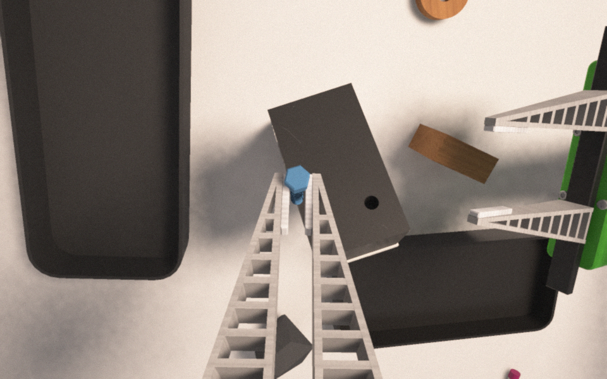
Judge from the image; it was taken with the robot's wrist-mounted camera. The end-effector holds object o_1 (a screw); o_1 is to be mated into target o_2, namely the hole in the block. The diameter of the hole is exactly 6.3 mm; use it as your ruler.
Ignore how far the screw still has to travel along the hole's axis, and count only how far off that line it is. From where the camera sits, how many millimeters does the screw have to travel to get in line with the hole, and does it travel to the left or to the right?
31 mm, to the right

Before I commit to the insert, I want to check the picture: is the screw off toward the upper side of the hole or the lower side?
It's off toward the lower side in the picture.

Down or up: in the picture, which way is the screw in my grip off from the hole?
down

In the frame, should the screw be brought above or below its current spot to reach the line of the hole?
Above

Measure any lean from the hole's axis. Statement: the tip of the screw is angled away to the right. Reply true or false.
false

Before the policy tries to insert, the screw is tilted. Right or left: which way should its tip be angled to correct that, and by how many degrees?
Right, 5 degrees

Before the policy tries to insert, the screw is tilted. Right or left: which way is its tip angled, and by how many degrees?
Left, 5 degrees
